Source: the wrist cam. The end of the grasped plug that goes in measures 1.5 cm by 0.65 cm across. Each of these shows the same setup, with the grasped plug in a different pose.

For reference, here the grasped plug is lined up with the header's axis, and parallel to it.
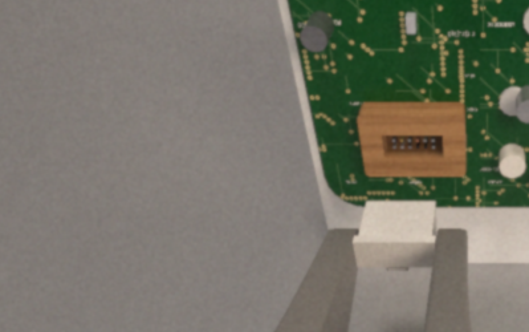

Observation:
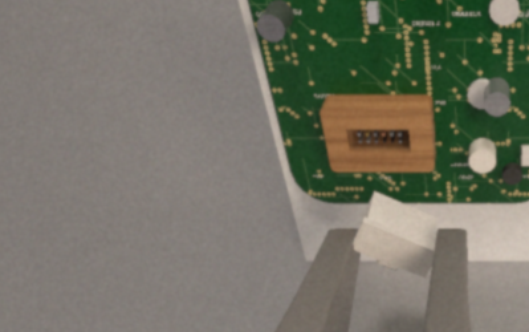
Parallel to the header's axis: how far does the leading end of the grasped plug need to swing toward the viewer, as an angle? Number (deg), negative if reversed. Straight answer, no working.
8.6

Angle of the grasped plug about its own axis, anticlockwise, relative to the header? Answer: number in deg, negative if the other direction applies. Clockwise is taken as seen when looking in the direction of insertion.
-27.5

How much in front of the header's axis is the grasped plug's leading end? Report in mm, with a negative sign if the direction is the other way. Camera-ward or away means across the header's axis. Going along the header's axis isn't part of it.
-2.7

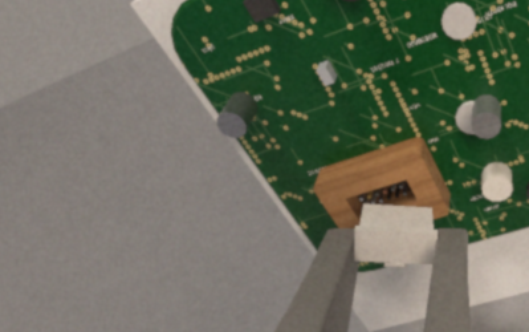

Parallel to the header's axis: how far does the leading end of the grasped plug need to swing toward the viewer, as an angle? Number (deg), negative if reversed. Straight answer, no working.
15.2

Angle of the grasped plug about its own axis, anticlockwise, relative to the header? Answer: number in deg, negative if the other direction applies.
-26.7

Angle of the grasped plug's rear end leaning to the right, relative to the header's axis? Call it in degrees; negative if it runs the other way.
2.3

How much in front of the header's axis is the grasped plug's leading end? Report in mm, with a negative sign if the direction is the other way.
-0.8

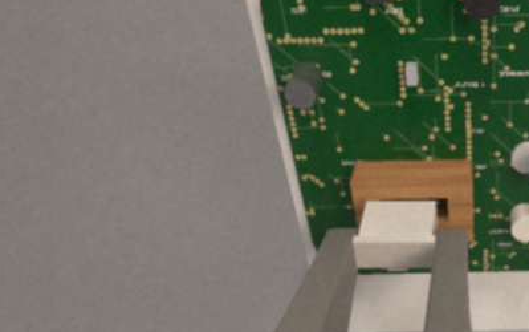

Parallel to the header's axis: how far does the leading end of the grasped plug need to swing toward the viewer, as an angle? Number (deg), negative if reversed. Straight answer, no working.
-2.7

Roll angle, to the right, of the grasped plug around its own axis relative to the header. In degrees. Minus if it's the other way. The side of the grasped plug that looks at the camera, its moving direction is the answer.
0.0

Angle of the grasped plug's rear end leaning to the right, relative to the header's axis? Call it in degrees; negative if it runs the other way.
-1.4

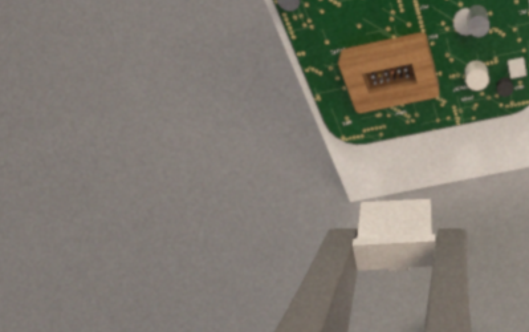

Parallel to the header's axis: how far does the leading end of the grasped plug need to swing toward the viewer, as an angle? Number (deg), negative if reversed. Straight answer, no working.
0.0

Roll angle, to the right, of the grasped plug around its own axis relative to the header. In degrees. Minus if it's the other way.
10.3

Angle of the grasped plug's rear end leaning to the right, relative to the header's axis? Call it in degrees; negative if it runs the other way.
0.0

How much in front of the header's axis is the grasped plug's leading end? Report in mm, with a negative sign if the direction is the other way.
2.4

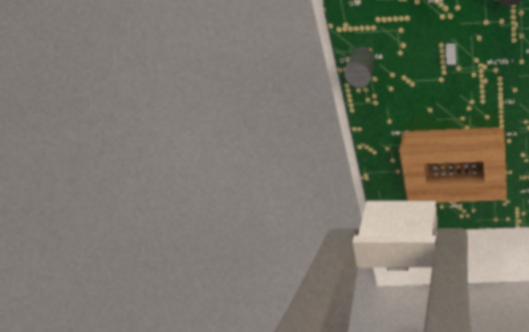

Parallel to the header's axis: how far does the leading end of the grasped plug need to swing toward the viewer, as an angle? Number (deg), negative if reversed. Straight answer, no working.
0.0

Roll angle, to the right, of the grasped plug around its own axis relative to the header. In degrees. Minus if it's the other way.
2.7

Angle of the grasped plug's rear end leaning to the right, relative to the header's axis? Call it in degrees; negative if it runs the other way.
0.0

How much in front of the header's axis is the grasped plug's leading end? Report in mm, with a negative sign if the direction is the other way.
4.5

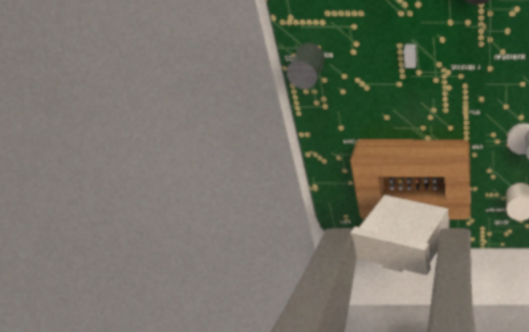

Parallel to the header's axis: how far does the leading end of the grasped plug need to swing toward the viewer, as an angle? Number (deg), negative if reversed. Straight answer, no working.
-4.2

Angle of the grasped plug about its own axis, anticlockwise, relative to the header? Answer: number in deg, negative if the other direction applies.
0.0

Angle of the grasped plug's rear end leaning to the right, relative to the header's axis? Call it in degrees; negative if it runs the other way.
-18.7

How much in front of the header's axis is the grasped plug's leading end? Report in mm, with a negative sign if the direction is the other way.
0.0

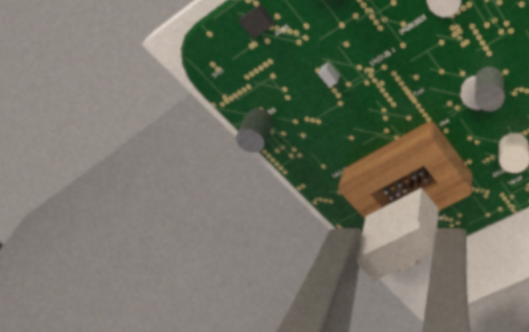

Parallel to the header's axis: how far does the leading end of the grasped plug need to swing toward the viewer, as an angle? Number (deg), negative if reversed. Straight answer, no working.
0.2

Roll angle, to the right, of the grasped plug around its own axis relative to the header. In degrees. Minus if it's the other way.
0.0

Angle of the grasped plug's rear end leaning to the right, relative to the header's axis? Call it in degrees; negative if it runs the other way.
-0.2

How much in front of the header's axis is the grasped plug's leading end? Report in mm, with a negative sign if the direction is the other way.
0.0
